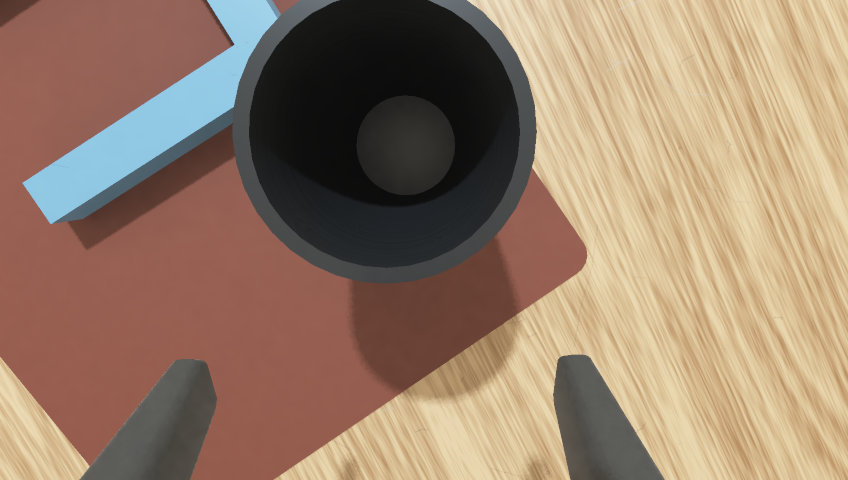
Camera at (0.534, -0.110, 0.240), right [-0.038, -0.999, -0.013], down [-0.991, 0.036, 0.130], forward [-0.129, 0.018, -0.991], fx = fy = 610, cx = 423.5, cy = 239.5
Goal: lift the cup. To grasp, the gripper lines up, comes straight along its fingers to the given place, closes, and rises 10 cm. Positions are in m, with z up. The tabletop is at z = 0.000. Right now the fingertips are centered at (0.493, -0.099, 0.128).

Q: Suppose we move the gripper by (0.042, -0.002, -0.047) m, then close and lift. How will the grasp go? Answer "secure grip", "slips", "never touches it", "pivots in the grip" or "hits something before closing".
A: secure grip

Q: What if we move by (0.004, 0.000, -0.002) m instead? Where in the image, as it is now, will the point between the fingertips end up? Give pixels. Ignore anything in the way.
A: (383, 357)

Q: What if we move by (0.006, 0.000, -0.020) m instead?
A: (388, 320)
